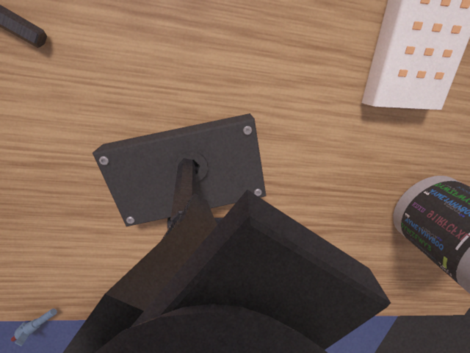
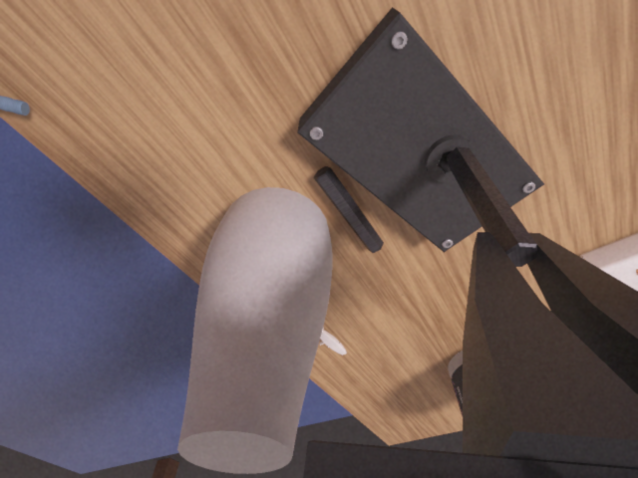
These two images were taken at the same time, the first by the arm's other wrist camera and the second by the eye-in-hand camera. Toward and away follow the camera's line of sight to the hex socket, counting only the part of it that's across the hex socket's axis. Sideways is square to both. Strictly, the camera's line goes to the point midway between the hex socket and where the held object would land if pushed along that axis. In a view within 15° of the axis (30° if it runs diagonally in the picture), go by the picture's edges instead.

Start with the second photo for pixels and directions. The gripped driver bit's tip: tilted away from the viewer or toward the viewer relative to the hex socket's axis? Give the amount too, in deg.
2° toward
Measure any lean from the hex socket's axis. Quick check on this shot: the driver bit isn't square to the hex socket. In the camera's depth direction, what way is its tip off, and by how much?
Toward the camera, 2°
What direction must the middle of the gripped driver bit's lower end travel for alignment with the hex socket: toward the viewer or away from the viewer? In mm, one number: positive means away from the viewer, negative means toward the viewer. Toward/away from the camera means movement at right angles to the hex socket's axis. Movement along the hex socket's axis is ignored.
2.2
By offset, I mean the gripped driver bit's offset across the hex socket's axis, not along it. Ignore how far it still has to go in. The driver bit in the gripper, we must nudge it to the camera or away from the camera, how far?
Away from the camera, 2.2 mm.
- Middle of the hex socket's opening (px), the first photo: (191, 167)
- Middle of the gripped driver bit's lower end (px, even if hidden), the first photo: (186, 165)
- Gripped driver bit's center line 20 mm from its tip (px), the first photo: (185, 180)
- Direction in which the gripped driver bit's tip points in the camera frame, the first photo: [-0.15, -0.43, 0.89]
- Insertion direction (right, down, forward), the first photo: [-0.11, -0.41, 0.90]
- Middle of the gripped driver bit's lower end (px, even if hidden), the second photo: (458, 156)
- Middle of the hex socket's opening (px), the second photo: (451, 161)
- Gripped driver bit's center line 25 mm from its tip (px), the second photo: (480, 192)
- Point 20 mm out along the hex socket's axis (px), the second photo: (467, 187)
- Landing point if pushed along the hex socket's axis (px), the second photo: (455, 153)
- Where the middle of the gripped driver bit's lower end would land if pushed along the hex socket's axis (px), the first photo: (187, 163)
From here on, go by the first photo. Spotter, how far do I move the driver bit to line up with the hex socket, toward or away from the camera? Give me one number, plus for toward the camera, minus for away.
-2.5 mm
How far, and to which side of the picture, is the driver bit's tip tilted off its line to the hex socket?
3° to the left
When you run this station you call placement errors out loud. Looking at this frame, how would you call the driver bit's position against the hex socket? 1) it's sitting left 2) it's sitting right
1
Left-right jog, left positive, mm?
-2.9 mm
